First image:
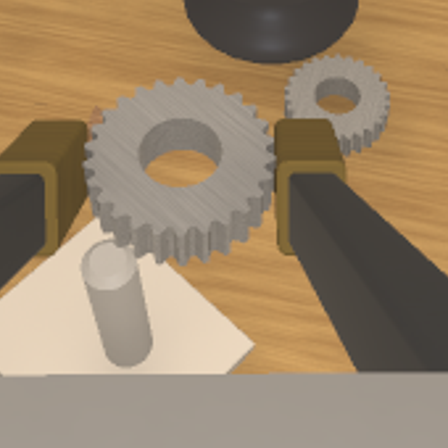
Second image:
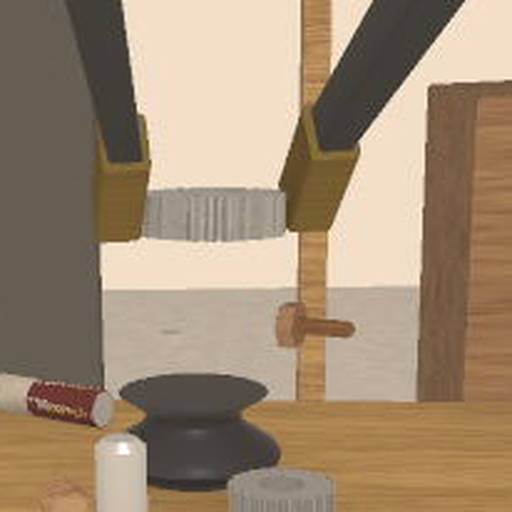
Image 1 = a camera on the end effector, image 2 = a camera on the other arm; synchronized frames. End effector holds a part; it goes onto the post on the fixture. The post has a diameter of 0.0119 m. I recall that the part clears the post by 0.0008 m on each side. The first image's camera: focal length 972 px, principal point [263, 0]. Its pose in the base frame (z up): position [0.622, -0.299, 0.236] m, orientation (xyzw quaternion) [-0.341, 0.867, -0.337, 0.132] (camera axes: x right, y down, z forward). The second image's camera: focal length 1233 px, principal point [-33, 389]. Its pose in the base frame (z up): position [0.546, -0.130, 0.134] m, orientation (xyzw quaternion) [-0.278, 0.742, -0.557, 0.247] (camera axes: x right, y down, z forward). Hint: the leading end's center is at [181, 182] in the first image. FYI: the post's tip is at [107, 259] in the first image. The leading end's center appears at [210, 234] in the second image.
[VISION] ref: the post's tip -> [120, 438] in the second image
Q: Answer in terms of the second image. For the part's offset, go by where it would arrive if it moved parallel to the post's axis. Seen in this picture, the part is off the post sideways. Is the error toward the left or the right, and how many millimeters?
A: Toward the right, 20.4 mm
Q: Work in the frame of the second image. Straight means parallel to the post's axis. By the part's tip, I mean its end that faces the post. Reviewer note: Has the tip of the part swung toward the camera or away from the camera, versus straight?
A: The tip has swung 2° toward the camera.
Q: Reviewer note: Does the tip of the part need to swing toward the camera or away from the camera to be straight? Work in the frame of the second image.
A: The tip needs to swing 2° away from the camera.
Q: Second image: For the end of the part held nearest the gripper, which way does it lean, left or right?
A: right
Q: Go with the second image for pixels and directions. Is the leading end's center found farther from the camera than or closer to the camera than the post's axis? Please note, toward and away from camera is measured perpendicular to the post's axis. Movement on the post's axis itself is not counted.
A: Closer
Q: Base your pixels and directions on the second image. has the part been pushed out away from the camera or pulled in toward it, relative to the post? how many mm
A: pulled in toward the camera, 8.0 mm
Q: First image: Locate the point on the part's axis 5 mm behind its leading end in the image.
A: [180, 165]
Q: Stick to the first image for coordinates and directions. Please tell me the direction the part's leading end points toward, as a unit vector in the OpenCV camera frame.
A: [-0.04, 0.70, 0.71]
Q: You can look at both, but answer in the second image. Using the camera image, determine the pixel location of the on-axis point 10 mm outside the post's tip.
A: [119, 396]
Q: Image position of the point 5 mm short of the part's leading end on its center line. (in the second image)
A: [210, 210]
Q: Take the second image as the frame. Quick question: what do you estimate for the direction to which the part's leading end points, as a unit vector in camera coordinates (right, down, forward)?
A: [0.02, 0.97, 0.22]
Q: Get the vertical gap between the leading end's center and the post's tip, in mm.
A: 47.5
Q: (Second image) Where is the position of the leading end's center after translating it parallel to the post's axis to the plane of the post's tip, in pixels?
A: [211, 448]
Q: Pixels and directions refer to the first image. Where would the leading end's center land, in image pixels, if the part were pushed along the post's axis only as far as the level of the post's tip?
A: [196, 308]
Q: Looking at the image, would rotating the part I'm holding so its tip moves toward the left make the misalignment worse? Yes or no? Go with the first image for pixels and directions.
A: Yes
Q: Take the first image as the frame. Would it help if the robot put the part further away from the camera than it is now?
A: Yes
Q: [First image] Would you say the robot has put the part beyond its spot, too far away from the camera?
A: No
